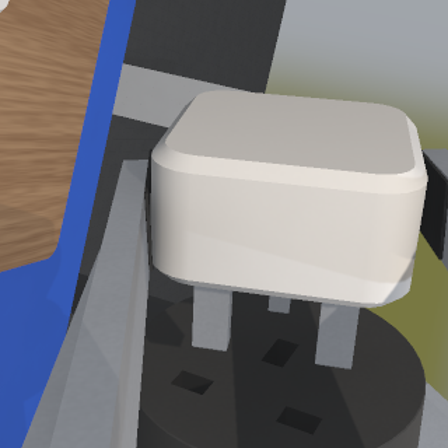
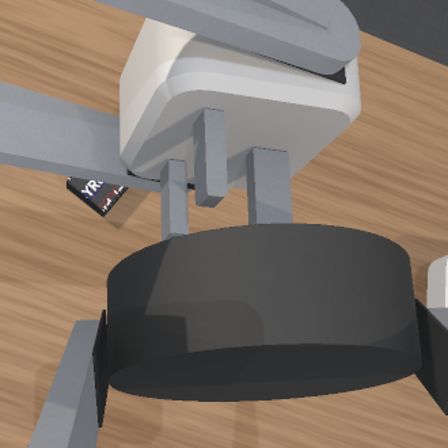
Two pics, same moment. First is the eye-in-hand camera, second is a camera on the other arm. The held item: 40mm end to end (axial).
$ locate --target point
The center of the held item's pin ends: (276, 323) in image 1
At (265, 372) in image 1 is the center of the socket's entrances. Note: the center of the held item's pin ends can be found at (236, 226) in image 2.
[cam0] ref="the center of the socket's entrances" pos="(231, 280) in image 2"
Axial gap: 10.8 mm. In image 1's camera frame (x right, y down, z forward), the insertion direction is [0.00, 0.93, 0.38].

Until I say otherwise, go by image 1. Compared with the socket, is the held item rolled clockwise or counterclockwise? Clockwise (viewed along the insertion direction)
counterclockwise

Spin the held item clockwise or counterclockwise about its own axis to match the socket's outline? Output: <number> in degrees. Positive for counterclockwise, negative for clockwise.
-18.0

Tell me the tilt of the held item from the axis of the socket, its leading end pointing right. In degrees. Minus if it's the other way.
-2.0

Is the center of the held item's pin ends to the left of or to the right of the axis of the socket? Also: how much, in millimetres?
right, 2 mm

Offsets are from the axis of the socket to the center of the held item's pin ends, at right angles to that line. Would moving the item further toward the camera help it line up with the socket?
Yes

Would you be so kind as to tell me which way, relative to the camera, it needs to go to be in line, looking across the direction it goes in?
Toward the camera
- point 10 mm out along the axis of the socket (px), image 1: (266, 329)
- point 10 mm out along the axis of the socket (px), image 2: (229, 233)
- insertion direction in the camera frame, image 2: [0.04, 0.97, -0.24]
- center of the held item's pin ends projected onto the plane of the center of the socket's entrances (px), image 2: (239, 278)
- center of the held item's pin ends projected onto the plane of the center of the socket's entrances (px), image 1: (274, 370)

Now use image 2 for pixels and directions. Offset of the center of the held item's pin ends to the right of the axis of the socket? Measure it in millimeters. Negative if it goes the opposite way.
2

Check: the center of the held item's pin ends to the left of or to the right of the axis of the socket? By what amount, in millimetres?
right, 2 mm
